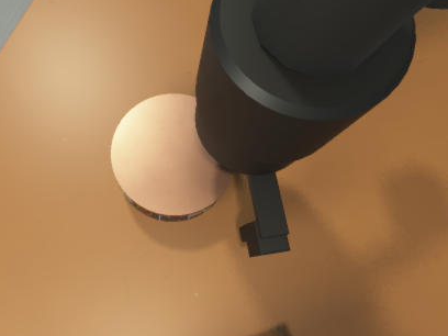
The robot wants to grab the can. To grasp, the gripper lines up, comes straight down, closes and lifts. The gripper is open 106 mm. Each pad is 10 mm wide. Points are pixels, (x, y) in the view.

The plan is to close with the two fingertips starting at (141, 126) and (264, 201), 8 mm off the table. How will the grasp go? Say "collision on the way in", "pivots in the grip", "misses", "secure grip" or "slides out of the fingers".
collision on the way in
